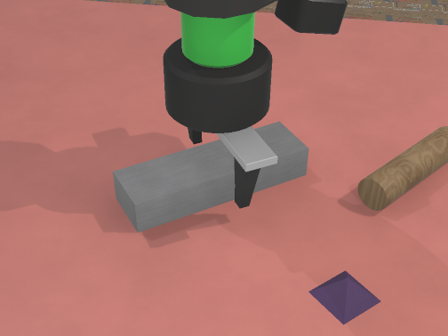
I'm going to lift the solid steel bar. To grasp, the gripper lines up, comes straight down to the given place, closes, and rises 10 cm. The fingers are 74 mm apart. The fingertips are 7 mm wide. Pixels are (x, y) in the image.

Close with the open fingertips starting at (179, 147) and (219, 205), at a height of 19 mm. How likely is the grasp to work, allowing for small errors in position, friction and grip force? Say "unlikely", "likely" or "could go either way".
could go either way
